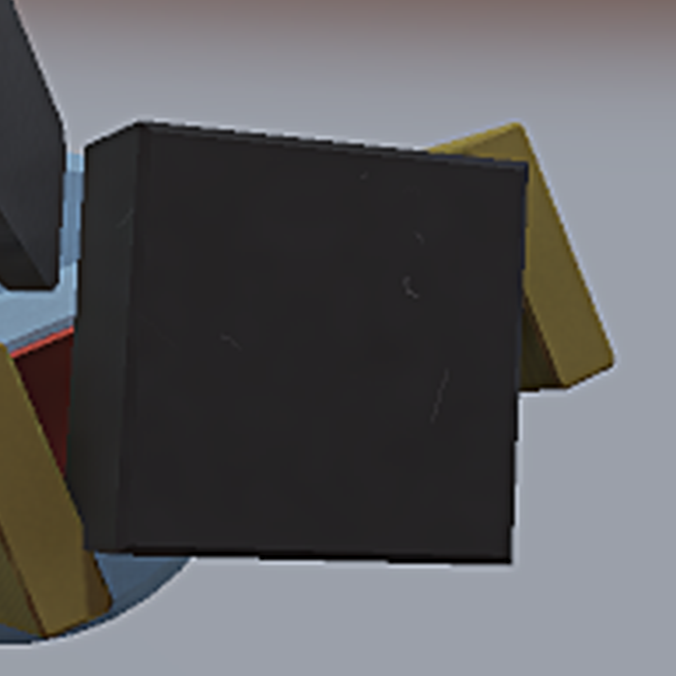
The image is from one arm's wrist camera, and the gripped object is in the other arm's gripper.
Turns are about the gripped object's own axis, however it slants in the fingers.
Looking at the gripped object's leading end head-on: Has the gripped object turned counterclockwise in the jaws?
No
